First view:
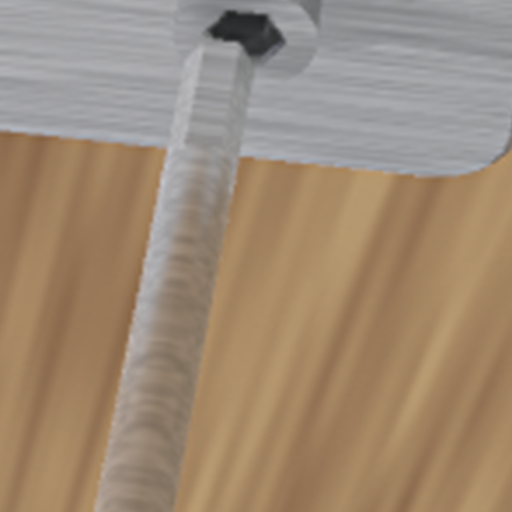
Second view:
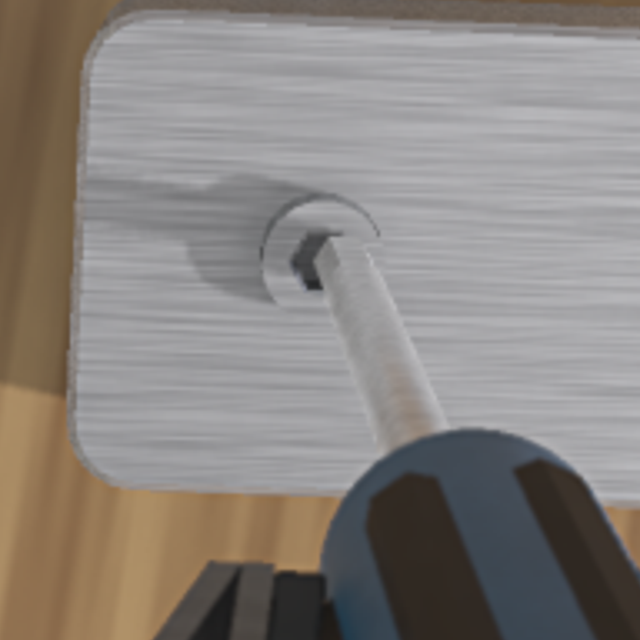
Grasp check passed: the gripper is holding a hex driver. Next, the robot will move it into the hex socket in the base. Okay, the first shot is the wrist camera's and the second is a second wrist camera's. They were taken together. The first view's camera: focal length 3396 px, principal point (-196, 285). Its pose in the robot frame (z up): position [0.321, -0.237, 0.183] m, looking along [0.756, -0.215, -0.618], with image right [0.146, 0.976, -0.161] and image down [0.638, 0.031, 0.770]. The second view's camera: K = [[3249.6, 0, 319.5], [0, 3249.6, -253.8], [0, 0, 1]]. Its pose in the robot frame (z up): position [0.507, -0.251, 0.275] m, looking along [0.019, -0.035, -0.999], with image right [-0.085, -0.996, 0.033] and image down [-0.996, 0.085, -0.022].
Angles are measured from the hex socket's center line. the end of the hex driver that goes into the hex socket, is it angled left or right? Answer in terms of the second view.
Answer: left

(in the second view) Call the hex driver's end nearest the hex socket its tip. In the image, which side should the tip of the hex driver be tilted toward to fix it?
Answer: Right

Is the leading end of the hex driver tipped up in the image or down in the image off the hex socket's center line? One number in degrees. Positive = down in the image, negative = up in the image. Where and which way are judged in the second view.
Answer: -5

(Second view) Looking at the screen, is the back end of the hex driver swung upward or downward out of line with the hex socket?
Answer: downward

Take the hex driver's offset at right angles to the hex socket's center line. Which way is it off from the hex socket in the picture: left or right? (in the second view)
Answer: Right

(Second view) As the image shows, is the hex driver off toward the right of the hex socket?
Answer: Yes

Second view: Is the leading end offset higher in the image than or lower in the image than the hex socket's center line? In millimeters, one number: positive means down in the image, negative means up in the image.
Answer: -0.4

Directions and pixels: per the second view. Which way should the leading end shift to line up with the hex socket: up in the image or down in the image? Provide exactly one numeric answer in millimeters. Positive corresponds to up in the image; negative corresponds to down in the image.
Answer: -0.4

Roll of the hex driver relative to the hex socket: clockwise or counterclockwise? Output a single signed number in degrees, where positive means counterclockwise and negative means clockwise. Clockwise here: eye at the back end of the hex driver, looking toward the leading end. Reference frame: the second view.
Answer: 0

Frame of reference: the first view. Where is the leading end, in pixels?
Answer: (220, 60)

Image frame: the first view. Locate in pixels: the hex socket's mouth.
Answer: (244, 38)

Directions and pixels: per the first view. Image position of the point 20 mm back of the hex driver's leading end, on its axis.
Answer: (176, 291)

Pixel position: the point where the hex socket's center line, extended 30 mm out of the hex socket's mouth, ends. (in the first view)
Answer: (202, 422)

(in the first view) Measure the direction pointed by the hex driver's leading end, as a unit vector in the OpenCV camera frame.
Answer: [0.21, -0.71, 0.67]

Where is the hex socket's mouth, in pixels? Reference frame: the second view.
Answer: (323, 263)

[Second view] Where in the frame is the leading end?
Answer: (342, 261)

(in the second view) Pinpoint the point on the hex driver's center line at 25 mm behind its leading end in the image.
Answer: (375, 344)

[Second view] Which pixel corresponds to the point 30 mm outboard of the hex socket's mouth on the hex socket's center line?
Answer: (339, 327)

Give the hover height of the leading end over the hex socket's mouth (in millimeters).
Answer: 1.7 mm

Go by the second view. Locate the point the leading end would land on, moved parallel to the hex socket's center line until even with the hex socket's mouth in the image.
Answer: (341, 257)

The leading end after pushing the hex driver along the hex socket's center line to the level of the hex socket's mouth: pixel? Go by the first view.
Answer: (223, 40)

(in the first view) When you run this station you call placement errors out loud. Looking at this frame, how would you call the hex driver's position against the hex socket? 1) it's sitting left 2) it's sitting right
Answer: 1

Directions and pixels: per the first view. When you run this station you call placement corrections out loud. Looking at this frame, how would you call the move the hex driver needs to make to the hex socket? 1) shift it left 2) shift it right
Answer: 2
